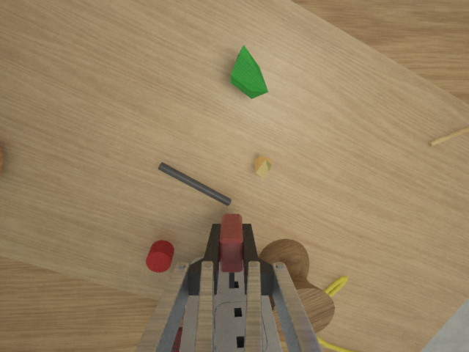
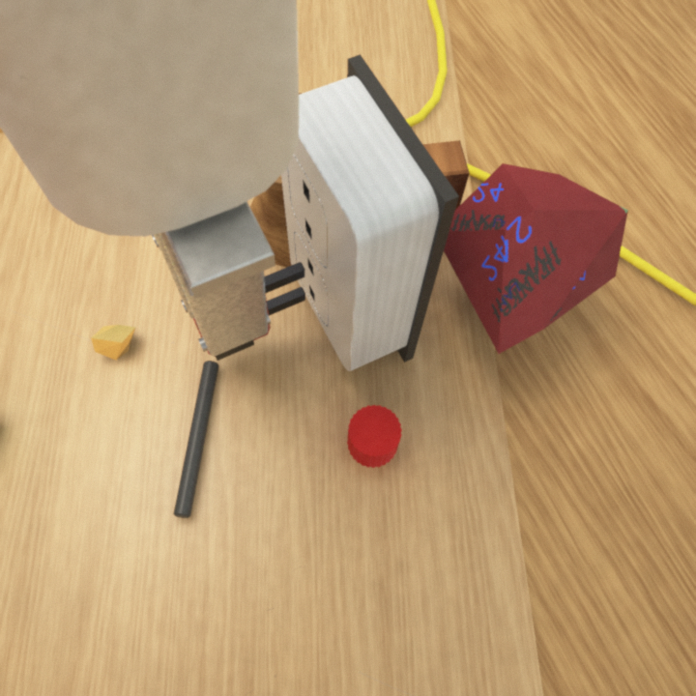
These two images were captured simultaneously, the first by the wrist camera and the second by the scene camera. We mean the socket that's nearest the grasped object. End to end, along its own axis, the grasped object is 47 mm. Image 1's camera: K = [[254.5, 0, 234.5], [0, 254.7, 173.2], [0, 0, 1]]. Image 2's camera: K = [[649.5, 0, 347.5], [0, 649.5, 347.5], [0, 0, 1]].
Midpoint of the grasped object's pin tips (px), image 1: (231, 276)
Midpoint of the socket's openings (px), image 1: (234, 275)
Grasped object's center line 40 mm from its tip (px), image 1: (231, 233)
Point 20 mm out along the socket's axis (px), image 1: (234, 255)
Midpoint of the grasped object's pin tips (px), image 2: (303, 281)
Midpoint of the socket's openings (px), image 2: (311, 280)
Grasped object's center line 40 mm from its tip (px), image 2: (213, 319)
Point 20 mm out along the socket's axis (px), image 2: (268, 298)
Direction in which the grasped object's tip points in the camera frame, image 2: [0.89, -0.40, 0.20]
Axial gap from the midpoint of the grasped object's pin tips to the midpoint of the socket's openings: 4.4 mm
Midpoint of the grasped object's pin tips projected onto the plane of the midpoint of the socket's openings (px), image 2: (313, 277)
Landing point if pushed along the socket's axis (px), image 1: (231, 280)
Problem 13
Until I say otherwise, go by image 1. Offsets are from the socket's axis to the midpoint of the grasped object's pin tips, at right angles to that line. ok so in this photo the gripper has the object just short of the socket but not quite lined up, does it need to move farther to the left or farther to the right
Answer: farther to the right
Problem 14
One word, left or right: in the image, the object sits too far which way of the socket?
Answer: left
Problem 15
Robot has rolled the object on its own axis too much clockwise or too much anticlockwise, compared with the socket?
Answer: clockwise
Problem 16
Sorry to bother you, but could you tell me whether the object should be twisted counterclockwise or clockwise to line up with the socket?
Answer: Counterclockwise
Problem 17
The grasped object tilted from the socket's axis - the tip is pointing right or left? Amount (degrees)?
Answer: 0°
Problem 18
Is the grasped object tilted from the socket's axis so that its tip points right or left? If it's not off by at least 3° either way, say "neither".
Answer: neither
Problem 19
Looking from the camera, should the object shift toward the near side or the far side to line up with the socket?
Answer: Far side
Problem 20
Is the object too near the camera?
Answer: Yes
